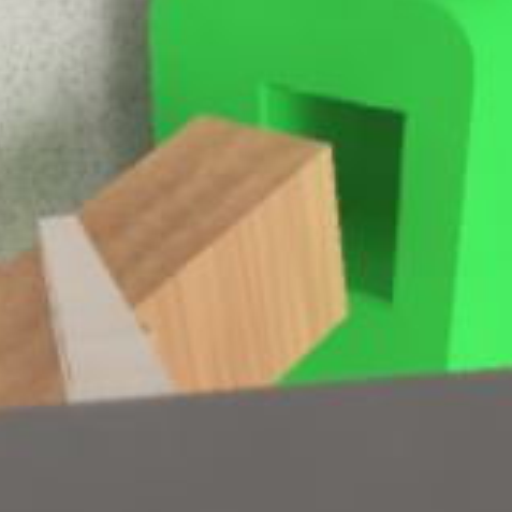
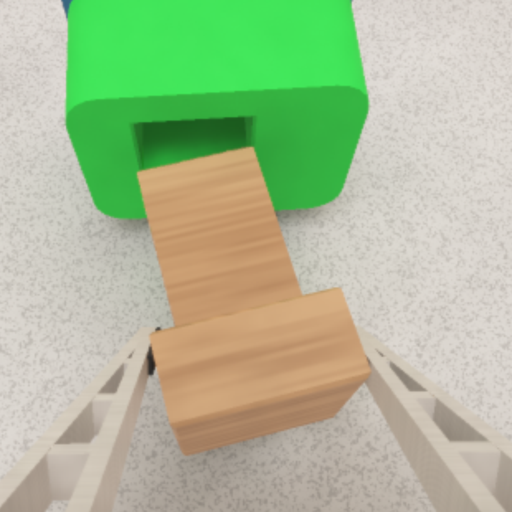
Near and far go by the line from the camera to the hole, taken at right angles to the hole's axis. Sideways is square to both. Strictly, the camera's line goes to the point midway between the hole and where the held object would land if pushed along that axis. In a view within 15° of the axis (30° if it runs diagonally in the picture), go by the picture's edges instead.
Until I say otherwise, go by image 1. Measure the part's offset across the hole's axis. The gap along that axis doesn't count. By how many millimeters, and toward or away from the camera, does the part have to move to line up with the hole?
2 mm toward the camera.

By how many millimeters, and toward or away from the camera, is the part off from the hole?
2 mm away from the camera.

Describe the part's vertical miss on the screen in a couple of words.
Too far up

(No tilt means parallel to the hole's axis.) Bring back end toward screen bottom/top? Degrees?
Toward screen top, 8°

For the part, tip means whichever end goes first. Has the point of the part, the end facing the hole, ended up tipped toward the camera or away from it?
Toward the camera
